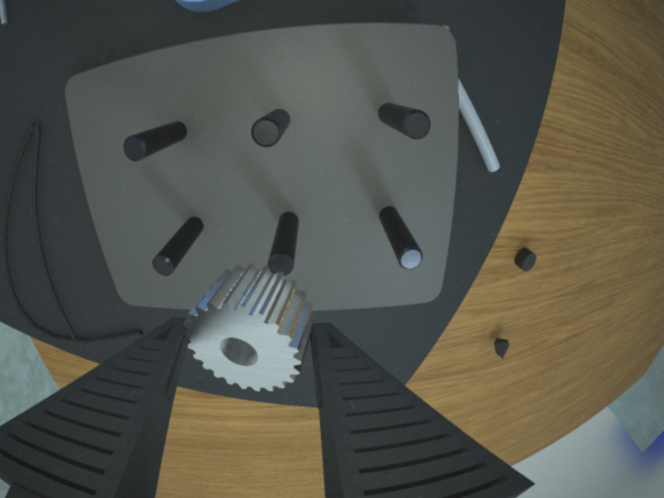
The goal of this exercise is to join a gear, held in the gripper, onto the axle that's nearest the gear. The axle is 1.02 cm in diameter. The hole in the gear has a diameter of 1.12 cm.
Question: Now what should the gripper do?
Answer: Tilt the gear's back end 10° right, pivoting on its leading end. Move the gear 3 mm right and 2 mm towards the camera. Then slide it straight on.

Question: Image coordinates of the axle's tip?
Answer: [280, 266]

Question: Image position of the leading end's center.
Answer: [261, 310]

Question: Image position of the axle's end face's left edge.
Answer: [269, 264]

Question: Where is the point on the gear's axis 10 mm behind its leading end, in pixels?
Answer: [250, 330]

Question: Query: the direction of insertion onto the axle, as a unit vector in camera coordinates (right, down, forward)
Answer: [0.10, -0.36, 0.93]

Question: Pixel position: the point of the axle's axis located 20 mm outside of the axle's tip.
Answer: [274, 298]

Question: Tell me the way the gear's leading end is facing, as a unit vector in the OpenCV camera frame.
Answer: [0.26, -0.35, 0.90]

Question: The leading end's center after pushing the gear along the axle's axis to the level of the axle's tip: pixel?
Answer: [270, 268]

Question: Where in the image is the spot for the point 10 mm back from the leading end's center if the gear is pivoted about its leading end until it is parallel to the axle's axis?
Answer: [256, 331]

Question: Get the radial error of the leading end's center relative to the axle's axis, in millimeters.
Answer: 4
